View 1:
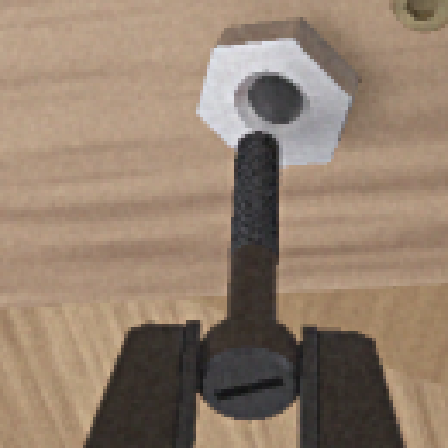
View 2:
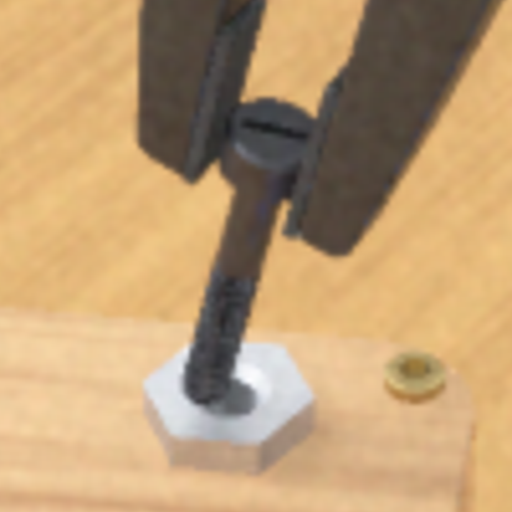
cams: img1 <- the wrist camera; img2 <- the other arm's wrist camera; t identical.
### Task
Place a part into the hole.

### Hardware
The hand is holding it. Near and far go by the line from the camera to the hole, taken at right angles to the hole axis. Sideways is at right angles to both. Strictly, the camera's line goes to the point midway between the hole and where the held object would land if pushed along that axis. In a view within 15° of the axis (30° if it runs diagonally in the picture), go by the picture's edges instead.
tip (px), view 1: [258, 148]
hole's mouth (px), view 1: [272, 106]
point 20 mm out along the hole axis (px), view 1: [202, 244]
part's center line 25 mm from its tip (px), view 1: [250, 346]
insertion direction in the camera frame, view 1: [0.25, -0.61, 0.75]
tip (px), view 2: [203, 388]
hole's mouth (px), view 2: [228, 390]
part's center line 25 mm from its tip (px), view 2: [264, 172]
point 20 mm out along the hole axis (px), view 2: [220, 195]
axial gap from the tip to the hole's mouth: 2 mm
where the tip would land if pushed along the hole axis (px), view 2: [204, 410]
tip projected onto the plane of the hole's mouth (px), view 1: [265, 134]

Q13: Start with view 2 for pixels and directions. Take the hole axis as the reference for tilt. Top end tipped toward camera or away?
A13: toward

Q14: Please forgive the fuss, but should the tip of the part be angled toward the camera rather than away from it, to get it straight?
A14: Yes

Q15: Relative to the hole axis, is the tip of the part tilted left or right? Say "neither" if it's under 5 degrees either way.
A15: left

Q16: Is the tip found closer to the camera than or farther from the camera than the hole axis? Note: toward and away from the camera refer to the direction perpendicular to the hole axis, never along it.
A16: closer

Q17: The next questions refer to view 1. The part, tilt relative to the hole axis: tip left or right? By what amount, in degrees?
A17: left, 14 degrees

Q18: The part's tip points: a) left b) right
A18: a
